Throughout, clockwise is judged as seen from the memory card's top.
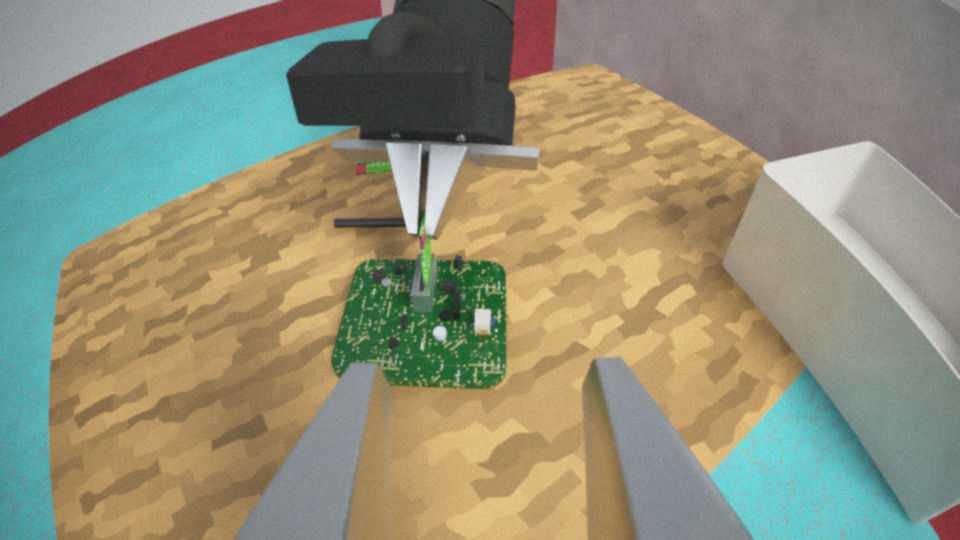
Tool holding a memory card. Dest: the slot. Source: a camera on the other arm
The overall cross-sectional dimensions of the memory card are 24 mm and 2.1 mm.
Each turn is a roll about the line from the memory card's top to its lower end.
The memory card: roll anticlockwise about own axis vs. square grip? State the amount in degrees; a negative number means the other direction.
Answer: 7
